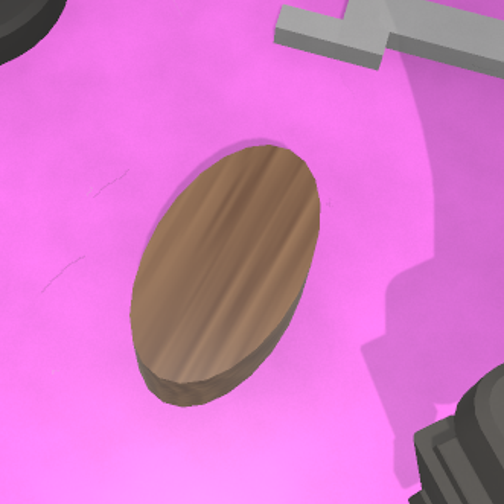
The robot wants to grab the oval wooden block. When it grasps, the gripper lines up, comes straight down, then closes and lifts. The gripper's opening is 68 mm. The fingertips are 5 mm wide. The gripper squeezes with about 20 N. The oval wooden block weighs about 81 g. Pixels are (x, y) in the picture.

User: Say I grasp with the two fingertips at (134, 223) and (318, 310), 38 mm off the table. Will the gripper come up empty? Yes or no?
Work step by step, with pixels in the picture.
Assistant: Way in: clear.
Between the pads: nothing. They close 3 mm short of it.
Answer: Yes
